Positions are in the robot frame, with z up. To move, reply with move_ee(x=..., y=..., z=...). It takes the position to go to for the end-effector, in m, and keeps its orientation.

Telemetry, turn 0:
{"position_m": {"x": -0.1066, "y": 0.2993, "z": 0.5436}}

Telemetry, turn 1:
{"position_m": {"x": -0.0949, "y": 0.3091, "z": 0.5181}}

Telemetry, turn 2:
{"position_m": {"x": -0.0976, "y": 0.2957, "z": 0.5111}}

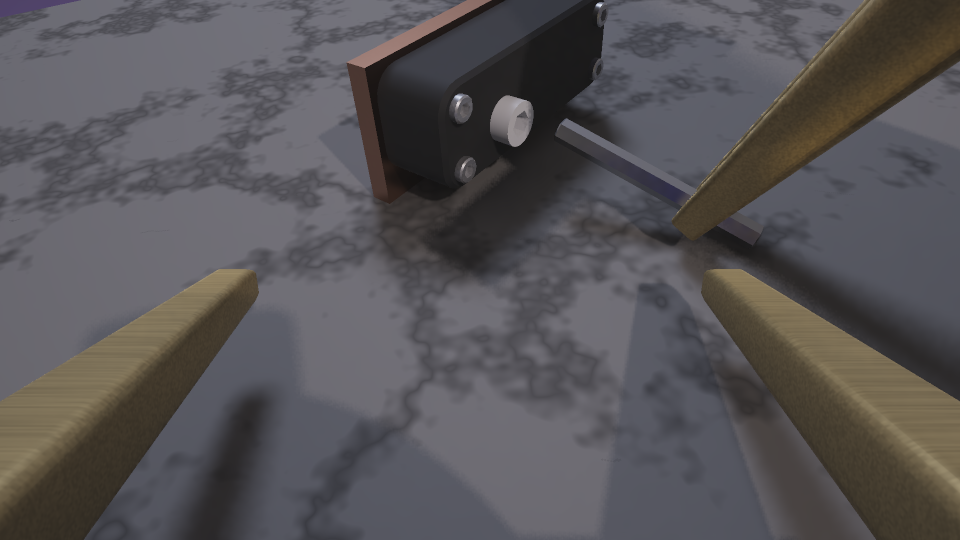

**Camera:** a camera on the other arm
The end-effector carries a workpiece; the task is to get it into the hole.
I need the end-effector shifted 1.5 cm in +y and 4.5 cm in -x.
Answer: move_ee(x=-0.1426, y=0.3107, z=0.5111)

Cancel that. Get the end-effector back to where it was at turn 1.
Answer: move_ee(x=-0.0949, y=0.3091, z=0.5181)
